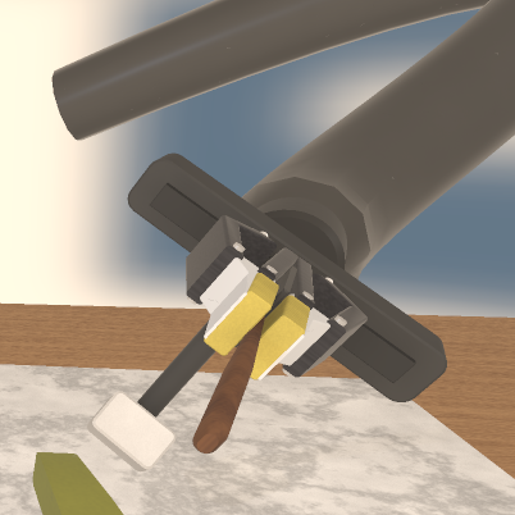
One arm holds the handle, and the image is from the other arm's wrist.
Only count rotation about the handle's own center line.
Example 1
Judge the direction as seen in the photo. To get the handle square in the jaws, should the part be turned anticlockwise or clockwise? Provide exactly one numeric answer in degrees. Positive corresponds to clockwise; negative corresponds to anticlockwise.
0
